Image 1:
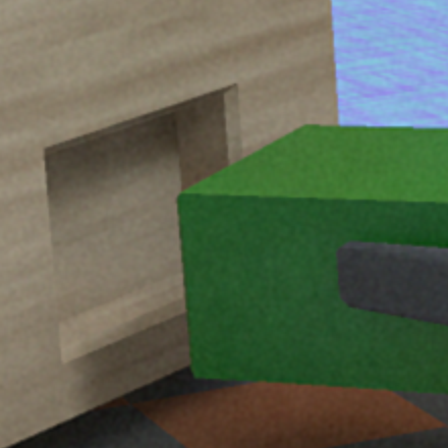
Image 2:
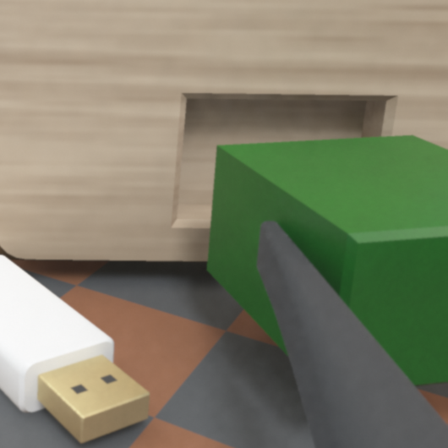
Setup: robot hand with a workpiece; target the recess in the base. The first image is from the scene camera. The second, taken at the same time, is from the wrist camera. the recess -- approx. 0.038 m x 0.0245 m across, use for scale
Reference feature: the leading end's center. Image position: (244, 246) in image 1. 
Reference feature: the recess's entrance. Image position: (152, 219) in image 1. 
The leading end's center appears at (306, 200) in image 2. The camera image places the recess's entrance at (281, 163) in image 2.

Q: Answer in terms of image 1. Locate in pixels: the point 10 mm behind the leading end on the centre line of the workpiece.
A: (318, 249)

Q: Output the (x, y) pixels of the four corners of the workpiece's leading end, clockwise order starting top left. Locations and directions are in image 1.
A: (176, 198), (295, 132), (307, 290), (190, 367)

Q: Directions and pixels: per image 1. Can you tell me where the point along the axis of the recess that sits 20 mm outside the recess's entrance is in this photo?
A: (282, 231)

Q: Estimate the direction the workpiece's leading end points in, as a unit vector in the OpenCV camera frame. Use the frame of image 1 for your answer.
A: [-0.87, -0.03, 0.49]

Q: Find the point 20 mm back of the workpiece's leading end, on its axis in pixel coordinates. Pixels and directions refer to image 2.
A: (375, 246)

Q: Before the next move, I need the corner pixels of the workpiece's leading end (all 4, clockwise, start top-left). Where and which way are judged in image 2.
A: (219, 148), (403, 138), (386, 248), (210, 262)

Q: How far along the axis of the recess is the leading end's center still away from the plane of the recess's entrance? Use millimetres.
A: 14.1 mm

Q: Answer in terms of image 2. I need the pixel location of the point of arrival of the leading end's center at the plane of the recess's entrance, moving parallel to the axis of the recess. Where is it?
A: (280, 175)

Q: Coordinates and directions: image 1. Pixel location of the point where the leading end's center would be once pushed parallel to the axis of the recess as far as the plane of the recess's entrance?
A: (154, 237)

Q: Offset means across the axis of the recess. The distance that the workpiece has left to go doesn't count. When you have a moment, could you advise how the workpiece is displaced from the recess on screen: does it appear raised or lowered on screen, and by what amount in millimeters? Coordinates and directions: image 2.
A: Lowered, 2.4 mm

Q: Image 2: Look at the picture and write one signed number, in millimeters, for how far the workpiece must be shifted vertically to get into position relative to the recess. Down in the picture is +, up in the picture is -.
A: -2.4 mm

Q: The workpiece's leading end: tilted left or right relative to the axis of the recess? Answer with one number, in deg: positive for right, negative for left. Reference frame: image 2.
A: -10

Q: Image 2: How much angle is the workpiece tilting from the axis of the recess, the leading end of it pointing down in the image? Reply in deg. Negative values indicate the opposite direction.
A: 0

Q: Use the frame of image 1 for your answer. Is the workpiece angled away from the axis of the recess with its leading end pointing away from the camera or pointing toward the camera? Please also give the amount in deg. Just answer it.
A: toward, 9 deg

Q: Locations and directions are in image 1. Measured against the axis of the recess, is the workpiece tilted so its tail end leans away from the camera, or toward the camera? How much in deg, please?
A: away, 9 deg

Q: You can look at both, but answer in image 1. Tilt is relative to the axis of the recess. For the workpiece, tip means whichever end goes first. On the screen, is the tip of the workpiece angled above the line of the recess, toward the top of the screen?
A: No

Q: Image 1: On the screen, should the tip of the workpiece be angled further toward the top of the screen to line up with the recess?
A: Yes
